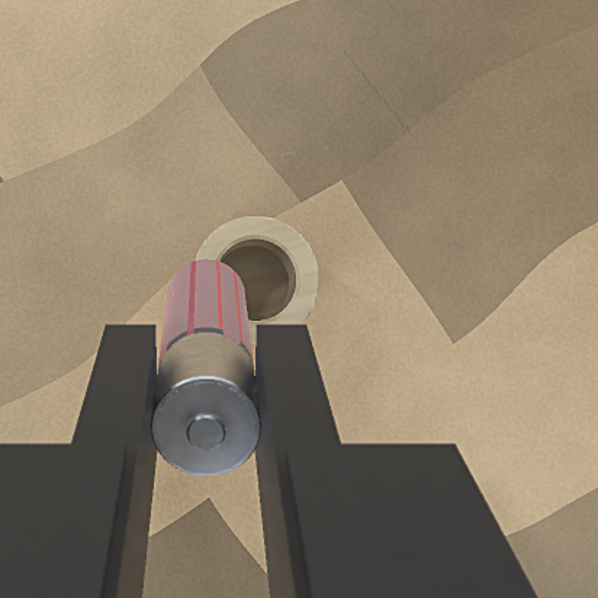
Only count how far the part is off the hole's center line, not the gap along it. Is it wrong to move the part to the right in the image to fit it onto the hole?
No

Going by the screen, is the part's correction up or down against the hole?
The correction is up on the screen.

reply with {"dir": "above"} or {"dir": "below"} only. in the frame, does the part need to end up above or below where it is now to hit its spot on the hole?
{"dir": "above"}

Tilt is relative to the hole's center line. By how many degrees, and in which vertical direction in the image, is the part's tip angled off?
22° up

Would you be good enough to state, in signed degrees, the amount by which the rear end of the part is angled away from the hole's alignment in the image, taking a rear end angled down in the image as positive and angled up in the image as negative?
+22°

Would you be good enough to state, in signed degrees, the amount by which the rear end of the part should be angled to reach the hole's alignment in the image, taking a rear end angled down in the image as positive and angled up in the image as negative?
-22°
